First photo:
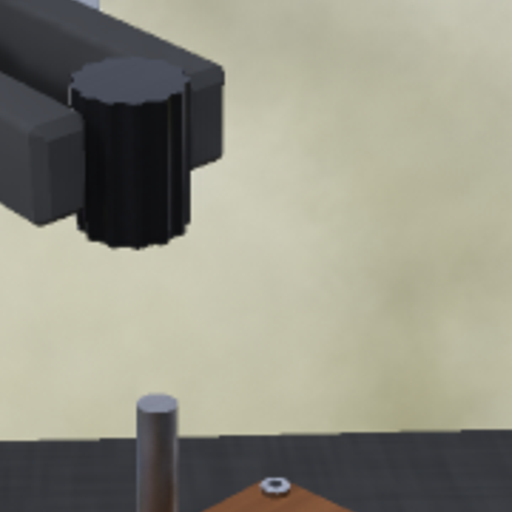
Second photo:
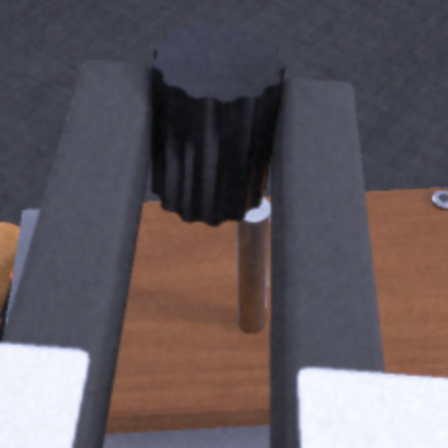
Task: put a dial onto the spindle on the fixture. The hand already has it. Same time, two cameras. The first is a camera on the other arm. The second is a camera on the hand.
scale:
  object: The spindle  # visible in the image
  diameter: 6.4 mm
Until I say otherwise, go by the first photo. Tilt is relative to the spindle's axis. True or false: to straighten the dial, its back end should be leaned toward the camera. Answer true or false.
false

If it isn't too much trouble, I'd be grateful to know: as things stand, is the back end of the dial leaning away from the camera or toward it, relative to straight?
Toward

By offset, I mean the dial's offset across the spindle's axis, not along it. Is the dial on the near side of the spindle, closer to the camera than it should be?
No

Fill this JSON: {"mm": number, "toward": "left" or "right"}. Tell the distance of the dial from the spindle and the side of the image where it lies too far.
{"mm": 3.6, "toward": "left"}

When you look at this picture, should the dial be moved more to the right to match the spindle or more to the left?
right

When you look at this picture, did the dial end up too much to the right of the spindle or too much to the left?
left
